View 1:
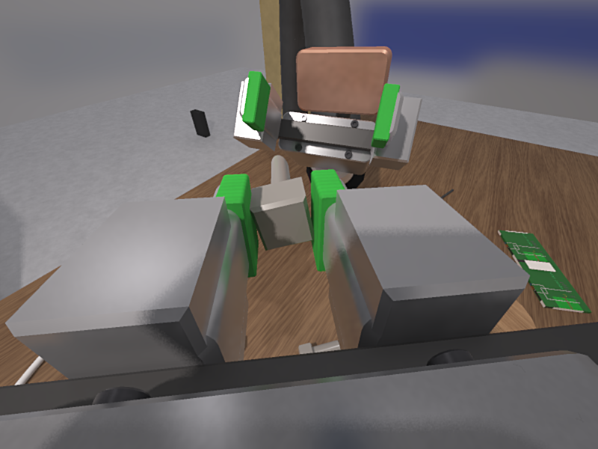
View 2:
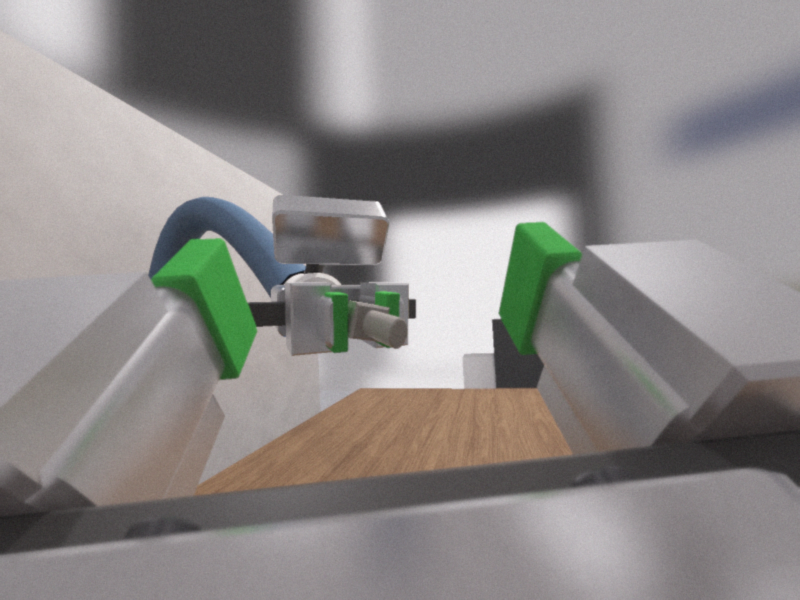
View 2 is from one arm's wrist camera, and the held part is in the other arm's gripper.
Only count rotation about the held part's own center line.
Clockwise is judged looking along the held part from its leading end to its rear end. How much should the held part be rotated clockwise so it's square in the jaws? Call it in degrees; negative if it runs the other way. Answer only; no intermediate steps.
-11

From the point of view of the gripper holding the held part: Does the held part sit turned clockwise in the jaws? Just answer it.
no

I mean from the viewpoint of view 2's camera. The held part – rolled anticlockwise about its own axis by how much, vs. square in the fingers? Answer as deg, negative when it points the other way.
-11

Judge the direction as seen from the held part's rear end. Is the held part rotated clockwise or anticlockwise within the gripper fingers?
anticlockwise
